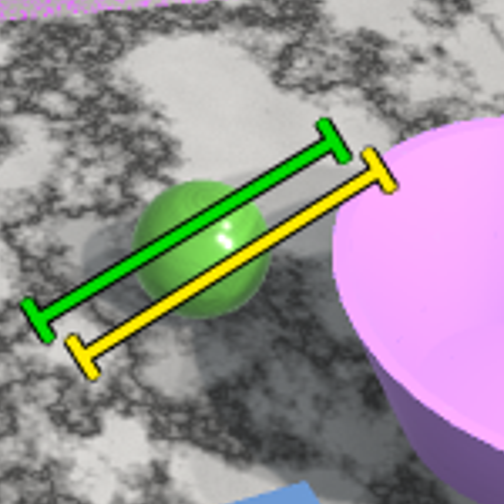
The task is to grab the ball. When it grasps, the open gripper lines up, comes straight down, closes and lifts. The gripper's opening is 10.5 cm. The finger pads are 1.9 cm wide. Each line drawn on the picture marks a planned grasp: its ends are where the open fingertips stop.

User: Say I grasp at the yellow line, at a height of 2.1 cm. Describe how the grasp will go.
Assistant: It's held firmly, and lifts cleanly.
